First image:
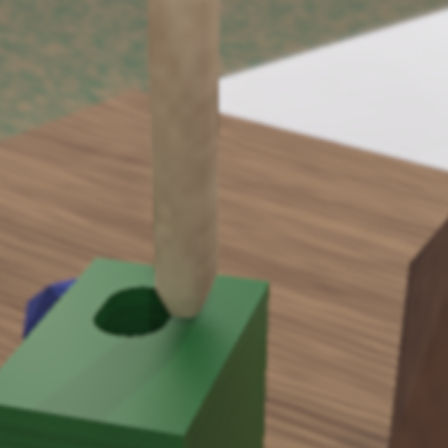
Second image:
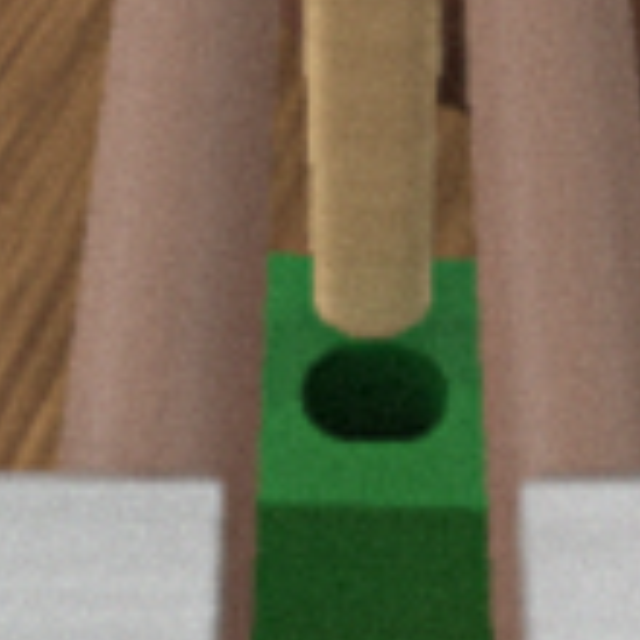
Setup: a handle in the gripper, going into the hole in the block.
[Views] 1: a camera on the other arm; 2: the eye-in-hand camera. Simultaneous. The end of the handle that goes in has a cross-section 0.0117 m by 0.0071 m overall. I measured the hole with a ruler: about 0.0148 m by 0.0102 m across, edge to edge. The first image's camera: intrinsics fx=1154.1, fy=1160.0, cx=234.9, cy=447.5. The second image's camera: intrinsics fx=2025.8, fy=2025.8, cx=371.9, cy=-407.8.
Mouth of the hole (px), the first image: (136, 310)
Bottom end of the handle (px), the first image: (187, 305)
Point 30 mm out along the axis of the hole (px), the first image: (127, 91)
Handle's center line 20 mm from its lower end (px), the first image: (185, 161)
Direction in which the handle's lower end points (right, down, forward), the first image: [-0.01, 0.82, 0.57]
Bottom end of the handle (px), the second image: (372, 317)
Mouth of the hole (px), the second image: (374, 393)
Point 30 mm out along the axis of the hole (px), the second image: (374, 220)
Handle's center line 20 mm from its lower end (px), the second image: (372, 203)
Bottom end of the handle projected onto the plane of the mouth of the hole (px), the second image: (372, 327)
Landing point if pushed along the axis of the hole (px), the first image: (187, 316)
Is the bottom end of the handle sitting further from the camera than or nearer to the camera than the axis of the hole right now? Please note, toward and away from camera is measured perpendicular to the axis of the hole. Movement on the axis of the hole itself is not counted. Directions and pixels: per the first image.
Nearer
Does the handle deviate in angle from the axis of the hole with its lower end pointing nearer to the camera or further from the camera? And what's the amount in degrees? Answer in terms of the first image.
0 degrees
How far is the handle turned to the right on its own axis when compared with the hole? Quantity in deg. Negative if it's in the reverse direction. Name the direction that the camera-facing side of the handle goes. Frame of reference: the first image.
+2
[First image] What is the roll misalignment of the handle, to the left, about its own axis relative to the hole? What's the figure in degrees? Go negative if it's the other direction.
-2
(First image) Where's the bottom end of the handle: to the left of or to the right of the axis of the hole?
Right
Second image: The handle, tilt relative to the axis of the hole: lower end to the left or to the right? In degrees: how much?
0 degrees
